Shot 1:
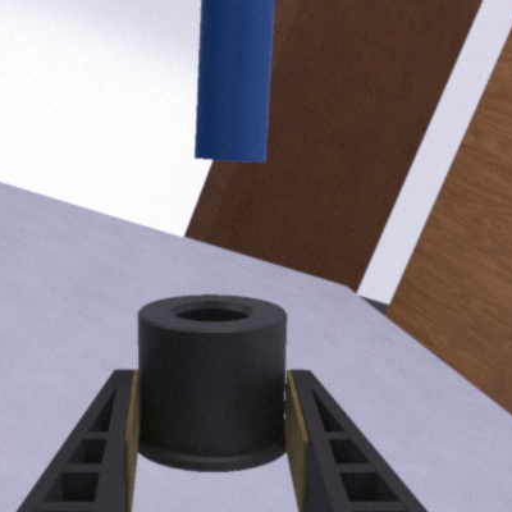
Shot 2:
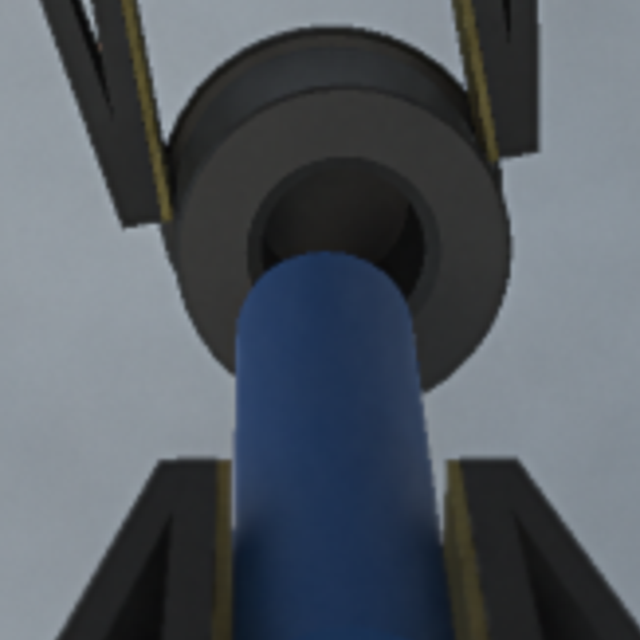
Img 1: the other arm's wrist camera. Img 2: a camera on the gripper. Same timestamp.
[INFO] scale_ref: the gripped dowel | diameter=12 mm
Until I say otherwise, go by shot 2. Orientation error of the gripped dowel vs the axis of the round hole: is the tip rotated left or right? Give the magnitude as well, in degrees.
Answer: right, 1 deg
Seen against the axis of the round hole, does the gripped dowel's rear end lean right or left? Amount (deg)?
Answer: left, 1 deg
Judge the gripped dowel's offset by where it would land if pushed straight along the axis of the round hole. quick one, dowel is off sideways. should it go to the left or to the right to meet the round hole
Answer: to the right
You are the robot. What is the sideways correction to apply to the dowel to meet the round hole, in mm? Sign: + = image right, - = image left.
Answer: +2.6 mm
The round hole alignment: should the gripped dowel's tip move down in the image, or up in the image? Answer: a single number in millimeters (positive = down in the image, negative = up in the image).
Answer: -0.5
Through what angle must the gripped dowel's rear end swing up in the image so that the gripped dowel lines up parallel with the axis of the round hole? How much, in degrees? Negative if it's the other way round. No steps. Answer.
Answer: +6
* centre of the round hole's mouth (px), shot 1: x=212, y=311
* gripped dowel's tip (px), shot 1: x=229, y=160
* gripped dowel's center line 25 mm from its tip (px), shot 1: x=237, y=5
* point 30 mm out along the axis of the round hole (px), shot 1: x=214, y=135
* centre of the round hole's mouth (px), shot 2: x=344, y=252
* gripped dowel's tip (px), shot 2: x=324, y=335
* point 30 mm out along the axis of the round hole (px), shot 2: x=366, y=342
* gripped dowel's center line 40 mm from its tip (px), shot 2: x=338, y=573
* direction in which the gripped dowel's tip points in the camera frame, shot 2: [-0.01, -0.30, 0.95]
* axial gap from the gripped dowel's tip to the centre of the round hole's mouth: 25.8 mm
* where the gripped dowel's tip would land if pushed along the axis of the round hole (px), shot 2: x=309, y=259
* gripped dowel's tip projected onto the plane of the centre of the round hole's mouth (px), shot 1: x=227, y=311
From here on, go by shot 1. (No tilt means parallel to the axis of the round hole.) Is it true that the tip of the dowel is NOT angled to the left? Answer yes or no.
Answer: no
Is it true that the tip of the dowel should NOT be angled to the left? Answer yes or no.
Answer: yes
